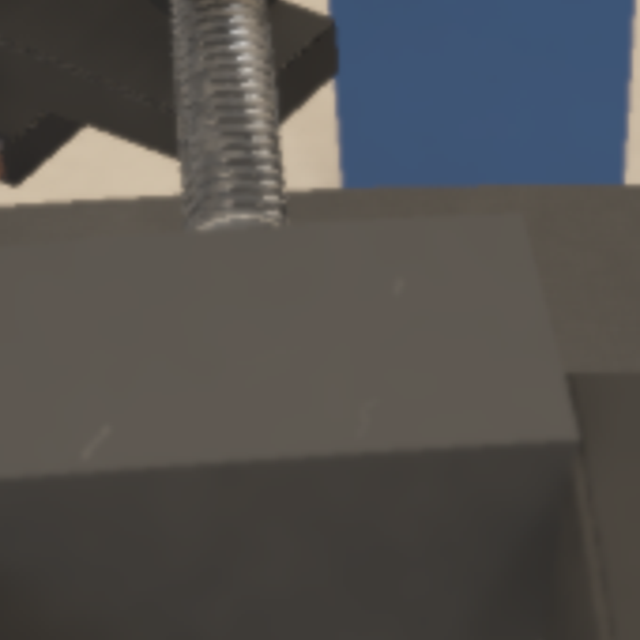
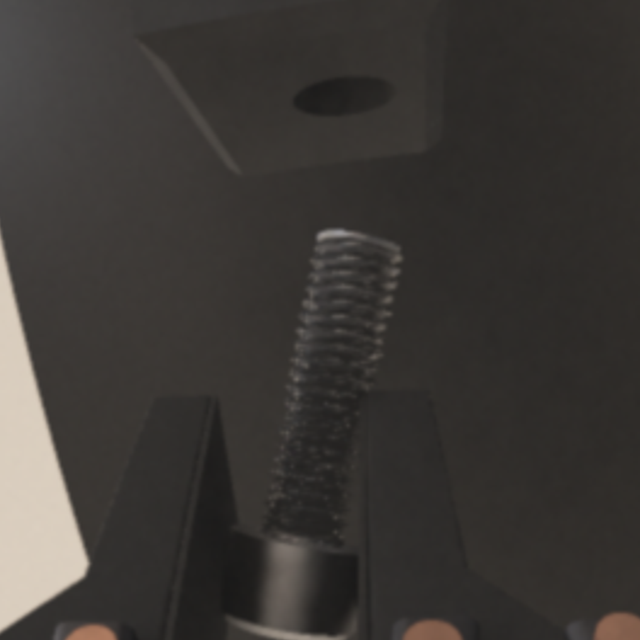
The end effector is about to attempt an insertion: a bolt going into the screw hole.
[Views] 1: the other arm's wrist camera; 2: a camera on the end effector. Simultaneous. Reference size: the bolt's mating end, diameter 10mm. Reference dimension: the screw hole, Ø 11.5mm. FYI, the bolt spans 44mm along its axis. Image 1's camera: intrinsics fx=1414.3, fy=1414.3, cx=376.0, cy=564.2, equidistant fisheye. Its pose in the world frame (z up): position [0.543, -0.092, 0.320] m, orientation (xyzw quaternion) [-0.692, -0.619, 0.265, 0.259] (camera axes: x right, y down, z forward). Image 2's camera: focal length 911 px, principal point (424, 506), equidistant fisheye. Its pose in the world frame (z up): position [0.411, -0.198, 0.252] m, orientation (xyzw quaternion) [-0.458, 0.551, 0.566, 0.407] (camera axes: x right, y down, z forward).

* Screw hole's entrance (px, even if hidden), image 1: (195, 379)
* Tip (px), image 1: (238, 248)
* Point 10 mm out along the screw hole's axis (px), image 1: (194, 298)
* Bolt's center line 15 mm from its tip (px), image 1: (227, 117)
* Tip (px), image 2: (360, 242)
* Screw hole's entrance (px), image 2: (344, 97)
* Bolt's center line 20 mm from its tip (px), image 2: (324, 417)
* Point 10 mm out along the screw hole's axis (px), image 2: (354, 180)
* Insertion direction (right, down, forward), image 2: [-0.12, -0.99, -0.07]
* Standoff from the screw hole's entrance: 16.1 mm
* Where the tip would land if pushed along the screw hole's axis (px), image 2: (345, 110)
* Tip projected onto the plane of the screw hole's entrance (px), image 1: (244, 374)
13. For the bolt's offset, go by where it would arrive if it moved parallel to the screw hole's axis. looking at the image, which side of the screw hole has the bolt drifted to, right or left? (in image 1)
right
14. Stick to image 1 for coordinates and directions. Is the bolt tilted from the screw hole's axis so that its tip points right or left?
Right
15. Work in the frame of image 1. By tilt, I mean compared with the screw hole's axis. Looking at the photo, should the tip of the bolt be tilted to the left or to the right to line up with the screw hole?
To the left.
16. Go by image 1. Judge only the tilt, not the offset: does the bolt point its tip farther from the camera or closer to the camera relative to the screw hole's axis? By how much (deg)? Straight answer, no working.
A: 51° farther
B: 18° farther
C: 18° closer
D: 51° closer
B
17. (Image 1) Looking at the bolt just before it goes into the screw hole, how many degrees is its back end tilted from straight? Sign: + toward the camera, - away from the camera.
+18°
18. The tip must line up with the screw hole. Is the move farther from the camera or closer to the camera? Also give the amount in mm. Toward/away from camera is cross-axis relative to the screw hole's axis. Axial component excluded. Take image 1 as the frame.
0.4 mm farther
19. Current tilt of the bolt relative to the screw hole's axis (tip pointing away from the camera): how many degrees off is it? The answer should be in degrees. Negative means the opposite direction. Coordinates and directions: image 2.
1
